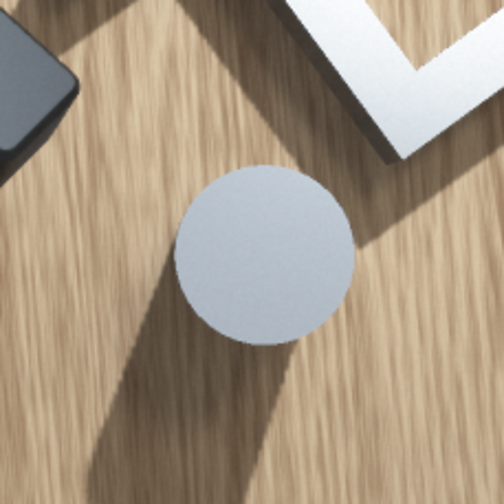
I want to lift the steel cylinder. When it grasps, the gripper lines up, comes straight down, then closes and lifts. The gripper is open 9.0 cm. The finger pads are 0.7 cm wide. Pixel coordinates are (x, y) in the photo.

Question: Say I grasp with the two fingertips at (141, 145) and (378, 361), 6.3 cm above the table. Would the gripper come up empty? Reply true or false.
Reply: false
